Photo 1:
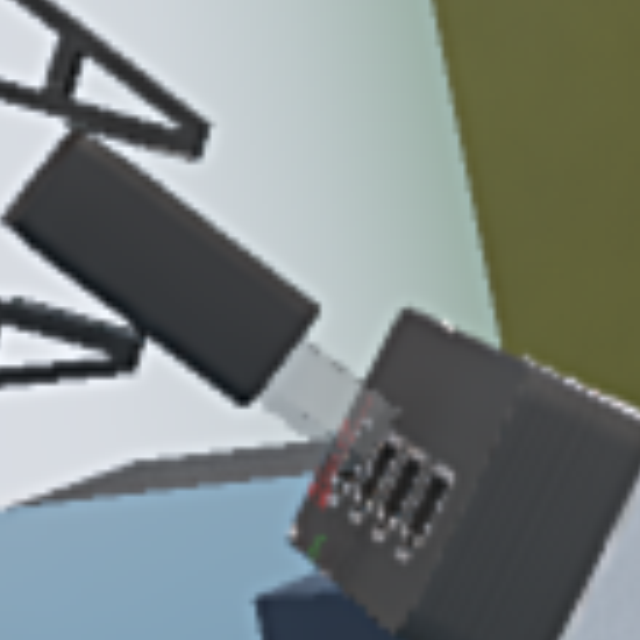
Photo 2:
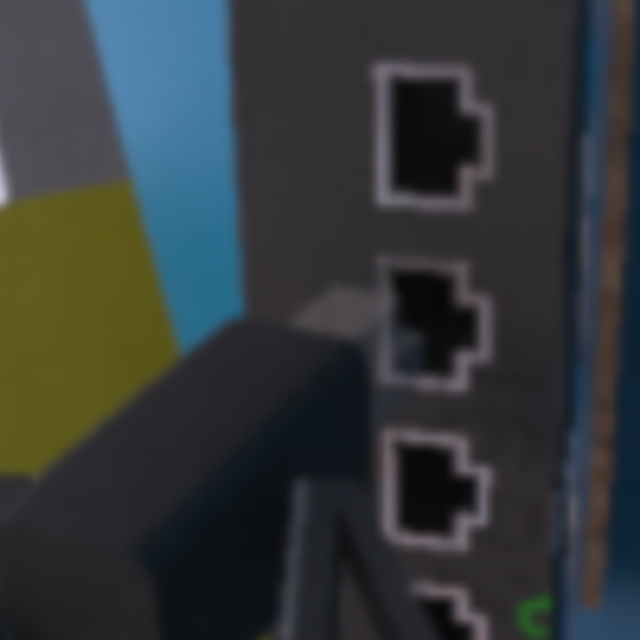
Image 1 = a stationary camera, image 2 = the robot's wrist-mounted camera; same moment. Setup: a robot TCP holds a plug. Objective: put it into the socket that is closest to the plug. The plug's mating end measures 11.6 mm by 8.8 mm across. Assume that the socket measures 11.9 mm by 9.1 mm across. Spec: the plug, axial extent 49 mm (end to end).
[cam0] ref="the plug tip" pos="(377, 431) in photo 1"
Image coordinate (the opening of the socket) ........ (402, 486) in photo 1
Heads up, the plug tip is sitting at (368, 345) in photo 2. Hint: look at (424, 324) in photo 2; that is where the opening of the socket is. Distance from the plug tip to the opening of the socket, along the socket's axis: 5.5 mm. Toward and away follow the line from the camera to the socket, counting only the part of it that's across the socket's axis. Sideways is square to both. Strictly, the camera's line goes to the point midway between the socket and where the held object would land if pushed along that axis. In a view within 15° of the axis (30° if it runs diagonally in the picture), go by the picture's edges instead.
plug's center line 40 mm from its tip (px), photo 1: (104, 224)
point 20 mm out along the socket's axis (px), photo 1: (249, 411)
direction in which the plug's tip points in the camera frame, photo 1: [0.76, 0.63, 0.17]
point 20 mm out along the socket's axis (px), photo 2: (377, 425)
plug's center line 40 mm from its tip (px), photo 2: (147, 568)
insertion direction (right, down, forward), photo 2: [0.18, -0.39, 0.90]
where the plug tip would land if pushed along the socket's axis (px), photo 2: (381, 320)
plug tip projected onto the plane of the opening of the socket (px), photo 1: (420, 452)
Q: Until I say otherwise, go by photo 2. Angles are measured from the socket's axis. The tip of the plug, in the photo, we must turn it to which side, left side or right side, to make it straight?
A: left
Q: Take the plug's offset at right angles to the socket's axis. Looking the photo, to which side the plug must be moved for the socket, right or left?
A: Right
